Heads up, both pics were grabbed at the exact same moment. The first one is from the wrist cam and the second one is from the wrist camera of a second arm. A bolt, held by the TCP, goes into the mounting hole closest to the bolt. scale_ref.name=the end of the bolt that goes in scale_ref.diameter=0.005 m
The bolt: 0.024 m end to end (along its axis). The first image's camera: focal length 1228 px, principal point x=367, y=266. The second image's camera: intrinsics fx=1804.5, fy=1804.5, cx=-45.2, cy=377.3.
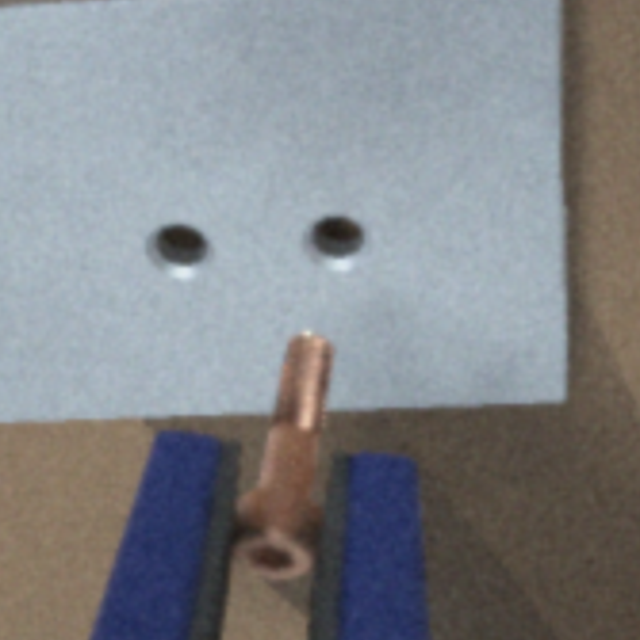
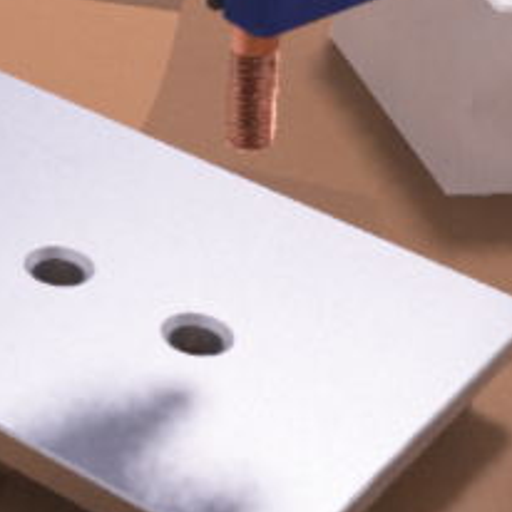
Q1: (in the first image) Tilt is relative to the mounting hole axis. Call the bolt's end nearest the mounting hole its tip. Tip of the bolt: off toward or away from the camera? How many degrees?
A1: Toward, 8°
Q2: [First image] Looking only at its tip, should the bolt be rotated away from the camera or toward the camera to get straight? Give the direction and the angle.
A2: Away from the camera, 8°
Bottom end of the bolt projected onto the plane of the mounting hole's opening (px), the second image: x=214, y=317
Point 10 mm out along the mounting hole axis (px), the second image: x=211, y=258
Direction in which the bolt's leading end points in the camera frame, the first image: [0.11, -0.71, 0.69]
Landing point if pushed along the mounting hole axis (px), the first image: x=330, y=215
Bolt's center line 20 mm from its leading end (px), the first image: x=279, y=517
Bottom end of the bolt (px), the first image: x=311, y=347
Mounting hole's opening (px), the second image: x=197, y=334
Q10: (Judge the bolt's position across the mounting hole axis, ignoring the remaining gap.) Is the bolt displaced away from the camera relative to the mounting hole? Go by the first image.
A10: No
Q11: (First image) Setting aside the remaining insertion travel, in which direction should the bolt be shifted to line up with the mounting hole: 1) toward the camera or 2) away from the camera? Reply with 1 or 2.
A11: 2
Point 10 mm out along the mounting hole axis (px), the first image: x=329, y=297
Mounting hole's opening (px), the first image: x=336, y=243
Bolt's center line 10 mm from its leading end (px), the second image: x=254, y=56
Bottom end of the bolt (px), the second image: x=249, y=140
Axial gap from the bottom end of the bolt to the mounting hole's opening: 22.7 mm
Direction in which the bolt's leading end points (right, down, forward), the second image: [0.06, 0.76, 0.65]
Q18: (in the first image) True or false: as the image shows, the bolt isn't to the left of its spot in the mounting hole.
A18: False
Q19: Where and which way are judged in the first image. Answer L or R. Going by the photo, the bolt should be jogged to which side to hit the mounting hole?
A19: R
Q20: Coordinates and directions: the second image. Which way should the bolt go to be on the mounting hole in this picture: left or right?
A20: left
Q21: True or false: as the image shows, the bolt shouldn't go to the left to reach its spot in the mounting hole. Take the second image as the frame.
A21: False
